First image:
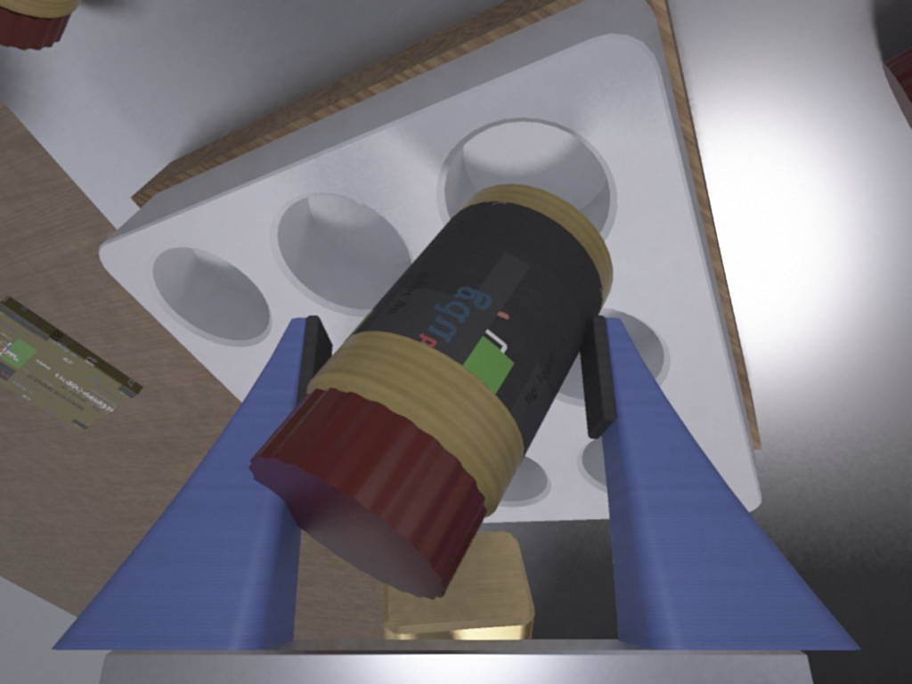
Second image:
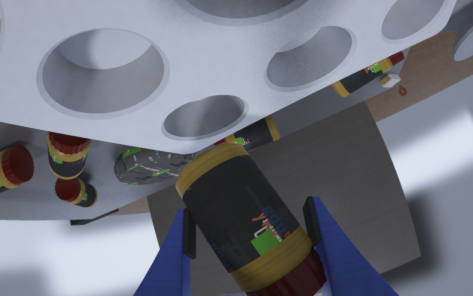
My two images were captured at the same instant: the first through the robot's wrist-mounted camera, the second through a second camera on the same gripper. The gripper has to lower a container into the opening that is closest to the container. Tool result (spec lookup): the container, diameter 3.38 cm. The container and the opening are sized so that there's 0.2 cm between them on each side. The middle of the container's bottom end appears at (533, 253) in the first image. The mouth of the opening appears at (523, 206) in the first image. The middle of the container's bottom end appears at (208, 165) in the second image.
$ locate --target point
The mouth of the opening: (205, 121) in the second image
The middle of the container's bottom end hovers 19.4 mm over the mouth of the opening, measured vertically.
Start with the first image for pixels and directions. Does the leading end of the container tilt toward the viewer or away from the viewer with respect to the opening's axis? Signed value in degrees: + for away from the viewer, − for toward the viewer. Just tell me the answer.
-6
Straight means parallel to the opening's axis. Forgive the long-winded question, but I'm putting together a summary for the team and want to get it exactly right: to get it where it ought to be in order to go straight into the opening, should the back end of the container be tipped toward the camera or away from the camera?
Toward
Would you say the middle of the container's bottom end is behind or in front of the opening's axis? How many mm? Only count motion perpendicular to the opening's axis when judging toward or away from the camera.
In front, 2.1 mm
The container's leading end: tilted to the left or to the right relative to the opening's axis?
Right
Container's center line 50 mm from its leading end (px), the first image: (399, 449)
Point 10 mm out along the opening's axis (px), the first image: (517, 231)
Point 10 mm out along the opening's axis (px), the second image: (211, 141)
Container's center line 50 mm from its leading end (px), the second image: (275, 265)
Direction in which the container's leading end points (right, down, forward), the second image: [-0.55, -0.76, 0.34]
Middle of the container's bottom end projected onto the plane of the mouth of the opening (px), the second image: (197, 125)
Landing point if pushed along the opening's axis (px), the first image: (544, 201)
